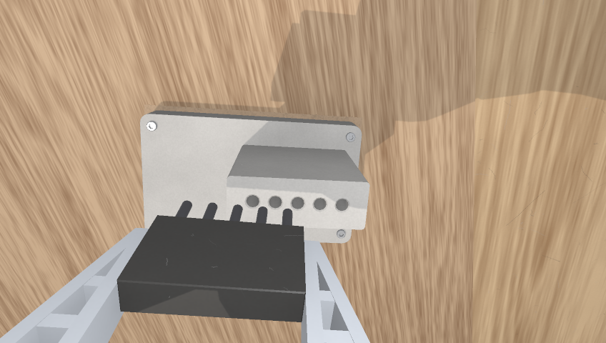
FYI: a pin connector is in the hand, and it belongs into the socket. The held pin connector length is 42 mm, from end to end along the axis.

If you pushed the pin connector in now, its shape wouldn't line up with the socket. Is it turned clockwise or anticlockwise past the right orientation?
It's turned clockwise past it.
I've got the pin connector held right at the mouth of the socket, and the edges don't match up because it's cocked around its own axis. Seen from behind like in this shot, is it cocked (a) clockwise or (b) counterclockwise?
a
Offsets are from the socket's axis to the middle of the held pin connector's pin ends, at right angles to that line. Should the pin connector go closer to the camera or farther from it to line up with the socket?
Farther
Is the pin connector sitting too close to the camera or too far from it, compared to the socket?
Too close
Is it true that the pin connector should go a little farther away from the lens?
Yes
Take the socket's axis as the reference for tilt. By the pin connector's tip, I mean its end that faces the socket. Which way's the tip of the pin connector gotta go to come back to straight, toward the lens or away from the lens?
Away
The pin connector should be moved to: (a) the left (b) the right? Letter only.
b
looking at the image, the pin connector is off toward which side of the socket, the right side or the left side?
the left side
